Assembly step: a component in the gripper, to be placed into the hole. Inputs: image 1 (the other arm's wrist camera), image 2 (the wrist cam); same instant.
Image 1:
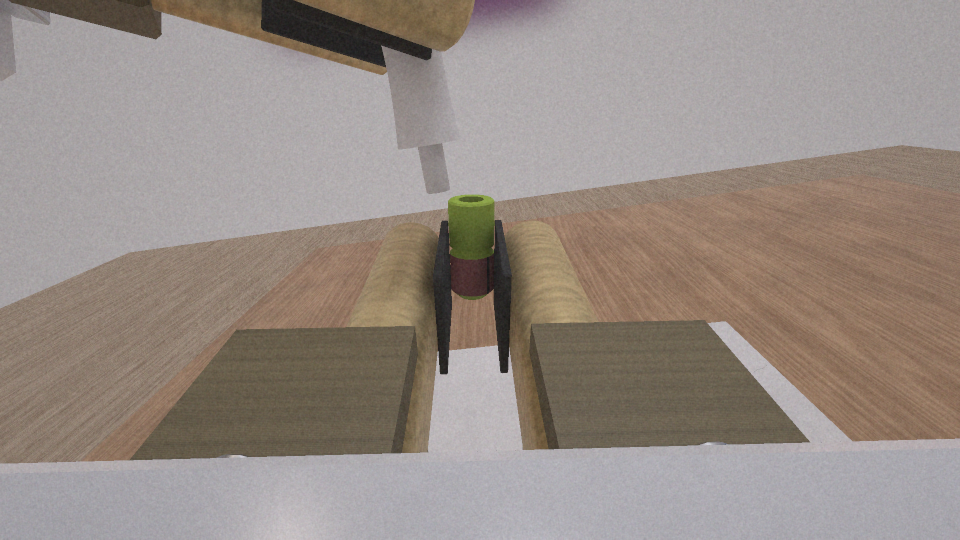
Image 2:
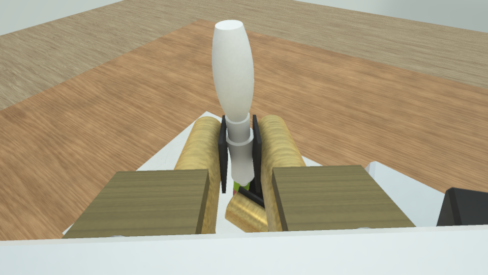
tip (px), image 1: (438, 191)
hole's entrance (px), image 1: (471, 199)
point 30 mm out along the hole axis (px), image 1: (468, 49)
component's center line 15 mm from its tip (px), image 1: (424, 116)
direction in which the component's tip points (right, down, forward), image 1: [0.15, 0.93, 0.34]
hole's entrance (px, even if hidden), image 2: (242, 174)
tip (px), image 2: (243, 182)
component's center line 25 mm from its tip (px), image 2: (241, 156)
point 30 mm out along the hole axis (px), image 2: (246, 138)
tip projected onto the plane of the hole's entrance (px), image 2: (243, 185)
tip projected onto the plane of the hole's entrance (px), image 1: (439, 204)
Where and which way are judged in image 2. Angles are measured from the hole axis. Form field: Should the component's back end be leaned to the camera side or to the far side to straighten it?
The back end should be leaned 6° to the far side.
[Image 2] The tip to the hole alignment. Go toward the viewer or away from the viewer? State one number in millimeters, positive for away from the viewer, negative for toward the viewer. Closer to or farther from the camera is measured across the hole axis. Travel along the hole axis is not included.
8.2
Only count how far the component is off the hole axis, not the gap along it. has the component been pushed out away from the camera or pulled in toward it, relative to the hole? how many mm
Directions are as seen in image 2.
pulled in toward the camera, 8.2 mm
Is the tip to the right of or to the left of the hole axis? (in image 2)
right
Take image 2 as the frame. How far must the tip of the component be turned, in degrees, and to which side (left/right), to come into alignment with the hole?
7 degrees, left
